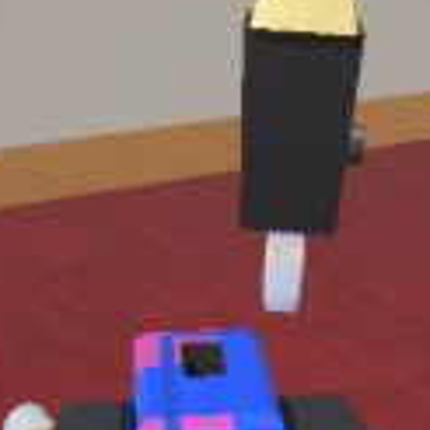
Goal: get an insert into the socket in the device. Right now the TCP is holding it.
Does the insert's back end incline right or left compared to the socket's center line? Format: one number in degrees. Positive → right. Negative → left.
4.9
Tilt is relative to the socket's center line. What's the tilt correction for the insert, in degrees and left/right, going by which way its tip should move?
4.9° right
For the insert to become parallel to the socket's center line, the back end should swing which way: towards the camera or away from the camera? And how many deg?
Away, 2.7 deg
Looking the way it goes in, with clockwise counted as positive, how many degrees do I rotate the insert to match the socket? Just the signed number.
-7.2
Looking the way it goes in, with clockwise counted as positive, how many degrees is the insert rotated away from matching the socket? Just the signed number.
+7.2
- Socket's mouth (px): (203, 358)
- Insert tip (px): (280, 297)
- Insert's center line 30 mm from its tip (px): (301, 42)
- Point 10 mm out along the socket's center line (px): (201, 277)
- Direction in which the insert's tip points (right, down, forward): [-0.06, 0.96, 0.27]
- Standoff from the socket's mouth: 7 mm
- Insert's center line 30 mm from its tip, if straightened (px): (277, 39)
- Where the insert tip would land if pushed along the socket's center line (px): (280, 355)
